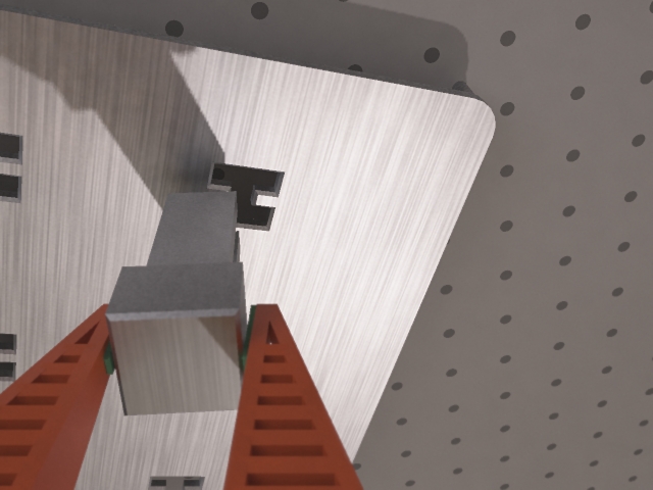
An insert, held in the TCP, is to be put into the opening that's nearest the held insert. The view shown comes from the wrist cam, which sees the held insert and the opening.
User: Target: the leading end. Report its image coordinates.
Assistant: (205, 222)
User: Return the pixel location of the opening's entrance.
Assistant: (241, 198)
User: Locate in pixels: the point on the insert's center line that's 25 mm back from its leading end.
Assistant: (197, 267)
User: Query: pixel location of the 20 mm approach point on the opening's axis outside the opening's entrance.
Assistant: (248, 237)
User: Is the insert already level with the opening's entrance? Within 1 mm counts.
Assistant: No
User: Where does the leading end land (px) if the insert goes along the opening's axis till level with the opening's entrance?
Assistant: (203, 202)
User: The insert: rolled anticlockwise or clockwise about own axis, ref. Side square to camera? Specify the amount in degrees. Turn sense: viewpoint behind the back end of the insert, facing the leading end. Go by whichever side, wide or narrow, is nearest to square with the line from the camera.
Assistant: 14° anticlockwise
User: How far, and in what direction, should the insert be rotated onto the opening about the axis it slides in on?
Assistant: 14 degrees clockwise
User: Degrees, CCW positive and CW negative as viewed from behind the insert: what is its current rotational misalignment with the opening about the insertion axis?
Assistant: 14°
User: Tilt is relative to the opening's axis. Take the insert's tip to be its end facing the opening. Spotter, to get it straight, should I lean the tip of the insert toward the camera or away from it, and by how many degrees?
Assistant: Toward the camera, 8°
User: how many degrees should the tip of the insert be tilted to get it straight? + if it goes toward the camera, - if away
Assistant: +8°
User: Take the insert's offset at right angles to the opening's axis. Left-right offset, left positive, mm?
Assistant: 11.2 mm
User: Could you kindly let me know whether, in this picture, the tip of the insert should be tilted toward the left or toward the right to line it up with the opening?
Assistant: The tip should be tilted toward the left.
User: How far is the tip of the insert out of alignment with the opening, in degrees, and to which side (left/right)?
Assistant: 6 degrees, right
